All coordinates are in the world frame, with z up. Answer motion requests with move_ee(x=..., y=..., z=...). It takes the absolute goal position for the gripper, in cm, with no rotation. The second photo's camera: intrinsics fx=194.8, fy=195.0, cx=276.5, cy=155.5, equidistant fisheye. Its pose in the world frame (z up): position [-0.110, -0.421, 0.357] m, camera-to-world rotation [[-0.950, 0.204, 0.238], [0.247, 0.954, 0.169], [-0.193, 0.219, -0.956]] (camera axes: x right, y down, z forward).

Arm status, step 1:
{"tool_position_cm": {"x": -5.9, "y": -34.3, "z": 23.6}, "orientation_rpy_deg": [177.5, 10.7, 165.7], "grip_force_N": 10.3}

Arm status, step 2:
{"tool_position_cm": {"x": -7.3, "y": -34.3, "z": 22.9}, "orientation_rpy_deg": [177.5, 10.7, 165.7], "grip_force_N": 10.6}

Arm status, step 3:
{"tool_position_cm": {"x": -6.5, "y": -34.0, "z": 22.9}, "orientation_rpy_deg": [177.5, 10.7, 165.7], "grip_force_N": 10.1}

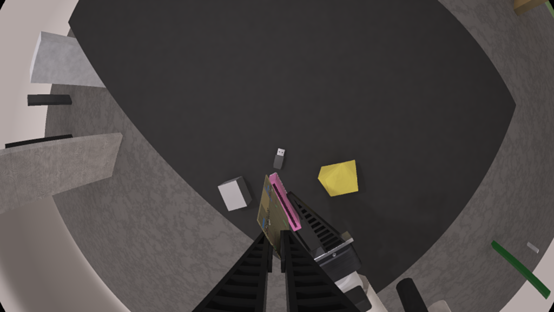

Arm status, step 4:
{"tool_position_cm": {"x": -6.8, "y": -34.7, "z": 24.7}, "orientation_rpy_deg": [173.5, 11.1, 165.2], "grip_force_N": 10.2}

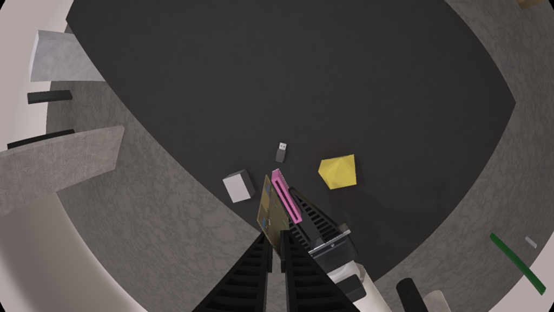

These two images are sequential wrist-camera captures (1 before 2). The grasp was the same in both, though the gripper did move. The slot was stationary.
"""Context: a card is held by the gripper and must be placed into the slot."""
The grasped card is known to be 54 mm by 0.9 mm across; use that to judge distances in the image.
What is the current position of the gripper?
{"x": -6.8, "y": -34.7, "z": 24.7}

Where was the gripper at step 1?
{"x": -5.9, "y": -34.3, "z": 23.6}

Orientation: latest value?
[173.5, 11.1, 165.2]
